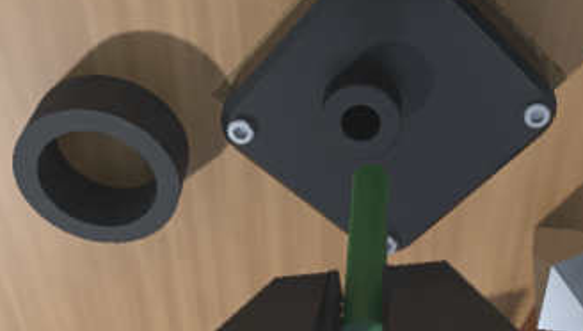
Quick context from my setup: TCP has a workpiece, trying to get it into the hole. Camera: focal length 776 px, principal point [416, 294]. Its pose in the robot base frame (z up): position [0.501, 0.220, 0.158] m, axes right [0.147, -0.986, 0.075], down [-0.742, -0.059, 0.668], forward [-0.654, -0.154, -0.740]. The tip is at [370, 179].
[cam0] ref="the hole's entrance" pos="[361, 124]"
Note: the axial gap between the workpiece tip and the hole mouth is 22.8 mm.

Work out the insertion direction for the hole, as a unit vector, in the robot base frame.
[-0.05, -0.06, -1.00]

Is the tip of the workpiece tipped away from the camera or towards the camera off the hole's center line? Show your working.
Tip at [370, 179]
30 mm back along its center line: [366, 283]
If it were straight, that would be at [365, 292]
The difference has a component of 8.4 px towards the camera
At about 5.76 px/mm, that's 8.4 / 5.76 = 1.5 mm
Its rear end leans asin(1.5 / 30) = 3° that way, so its tip points away from the camera
Answer: away

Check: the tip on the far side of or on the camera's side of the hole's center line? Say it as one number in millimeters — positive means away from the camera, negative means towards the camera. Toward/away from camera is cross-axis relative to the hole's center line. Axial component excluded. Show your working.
Tip at [370, 179], hole at [361, 124]
Gap along the axis ≈ 22.8 mm
Pushed straight in, it lands at [373, 117]
Its miss has a component of 7.9 px towards the camera
Scale that way ≈ 4.83 px/mm
Offset = 7.9 / 4.83 = 1.6 mm
Answer: -1.6

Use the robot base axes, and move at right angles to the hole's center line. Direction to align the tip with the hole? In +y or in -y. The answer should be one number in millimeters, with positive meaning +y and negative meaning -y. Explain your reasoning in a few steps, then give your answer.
Move right ≈ -2.3 mm, along [0.05, -1.00, 0.06]
Move away from the camera ≈ 1.6 mm, along [-1.00, -0.05, 0.05]
y: -2.3 × -1.0 + 1.6 × -0.05 = 2.2 mm
Answer: 2.2

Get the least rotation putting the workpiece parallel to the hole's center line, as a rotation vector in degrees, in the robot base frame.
[0, -3, 0]
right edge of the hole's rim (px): [380, 125]
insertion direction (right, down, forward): [-0.02, -0.63, 0.78]
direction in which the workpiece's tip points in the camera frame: [-0.03, -0.59, 0.81]
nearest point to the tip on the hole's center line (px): [356, 186]
